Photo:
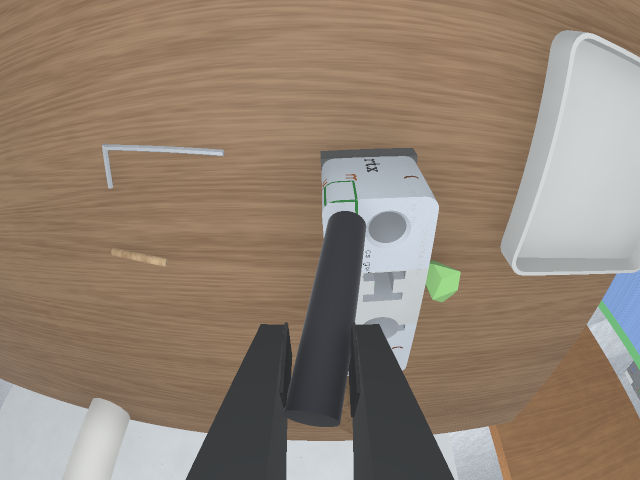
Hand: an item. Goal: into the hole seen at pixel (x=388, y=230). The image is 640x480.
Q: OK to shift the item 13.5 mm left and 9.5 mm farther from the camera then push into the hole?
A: Not yet. That move goes the wrong way. Swing the item's rear end 11° right and 5° closer to the camera, pivoting on its tip. Move the item 13.5 mm right and 9.5 mm farther from the camera. Then slide it straight in.
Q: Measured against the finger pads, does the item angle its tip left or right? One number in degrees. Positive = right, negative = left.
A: 10
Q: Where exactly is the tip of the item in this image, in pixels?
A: (346, 225)
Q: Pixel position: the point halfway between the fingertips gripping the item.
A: (320, 340)
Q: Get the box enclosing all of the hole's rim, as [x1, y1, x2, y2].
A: [369, 214, 407, 245]
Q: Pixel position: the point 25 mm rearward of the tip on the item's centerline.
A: (336, 286)
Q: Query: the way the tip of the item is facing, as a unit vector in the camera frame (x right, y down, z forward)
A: [0.17, -0.70, 0.69]
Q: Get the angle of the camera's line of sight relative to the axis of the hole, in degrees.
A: 38
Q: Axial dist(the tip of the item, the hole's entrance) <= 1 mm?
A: No
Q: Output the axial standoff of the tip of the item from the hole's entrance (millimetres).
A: 5.8
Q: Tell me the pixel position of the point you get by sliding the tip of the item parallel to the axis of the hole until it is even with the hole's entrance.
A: (345, 216)
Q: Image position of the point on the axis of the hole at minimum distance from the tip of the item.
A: (390, 240)
